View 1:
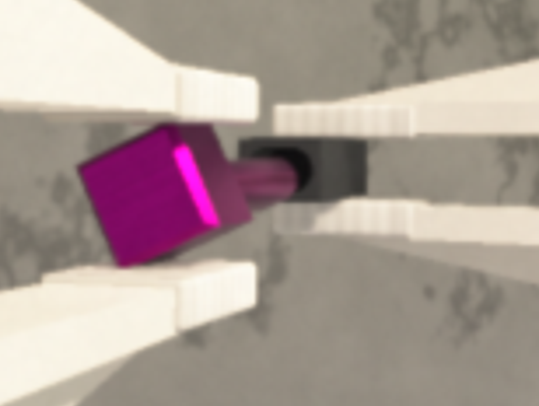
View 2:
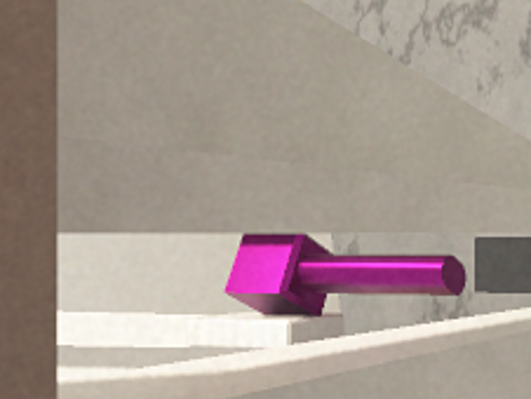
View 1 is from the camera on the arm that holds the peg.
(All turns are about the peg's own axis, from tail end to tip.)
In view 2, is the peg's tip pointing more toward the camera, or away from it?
toward
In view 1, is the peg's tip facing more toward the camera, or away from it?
away
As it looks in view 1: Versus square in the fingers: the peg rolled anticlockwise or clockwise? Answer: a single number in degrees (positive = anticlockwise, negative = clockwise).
25
